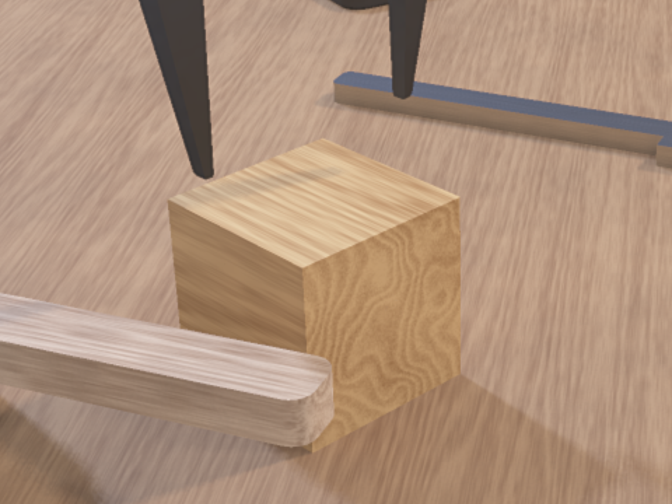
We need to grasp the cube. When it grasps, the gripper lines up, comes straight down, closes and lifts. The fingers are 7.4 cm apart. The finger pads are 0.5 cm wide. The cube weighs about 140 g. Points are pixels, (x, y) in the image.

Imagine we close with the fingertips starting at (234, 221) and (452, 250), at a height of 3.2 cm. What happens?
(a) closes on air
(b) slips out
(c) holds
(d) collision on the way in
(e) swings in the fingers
b
